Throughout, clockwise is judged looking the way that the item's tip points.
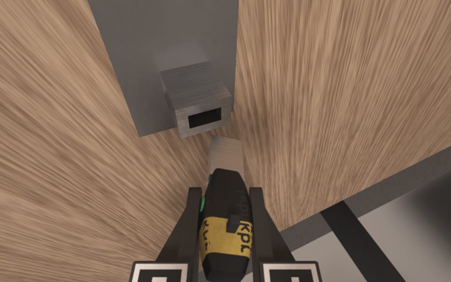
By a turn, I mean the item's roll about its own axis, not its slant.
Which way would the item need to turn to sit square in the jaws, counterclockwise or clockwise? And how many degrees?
15° counterclockwise
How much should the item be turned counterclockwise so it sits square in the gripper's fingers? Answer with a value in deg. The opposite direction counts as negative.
15
